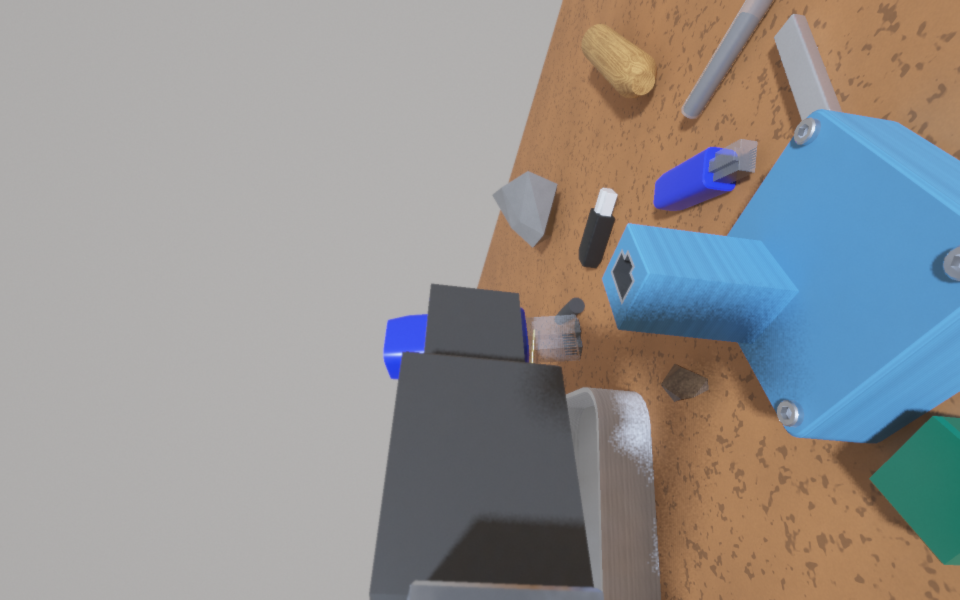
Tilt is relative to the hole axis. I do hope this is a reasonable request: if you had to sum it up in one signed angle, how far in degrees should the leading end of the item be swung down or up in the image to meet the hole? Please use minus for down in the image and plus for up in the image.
-10.2°

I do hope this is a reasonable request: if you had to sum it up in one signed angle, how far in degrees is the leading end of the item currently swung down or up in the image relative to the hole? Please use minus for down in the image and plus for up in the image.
+10.2°

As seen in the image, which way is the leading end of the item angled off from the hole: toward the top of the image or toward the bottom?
top

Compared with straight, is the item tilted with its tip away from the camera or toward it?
It's tilted with its tip toward the camera.

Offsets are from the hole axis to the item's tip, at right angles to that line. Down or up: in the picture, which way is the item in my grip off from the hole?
down

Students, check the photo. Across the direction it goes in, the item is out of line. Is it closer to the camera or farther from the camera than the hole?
Farther

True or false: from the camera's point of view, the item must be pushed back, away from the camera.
False

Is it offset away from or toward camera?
Away
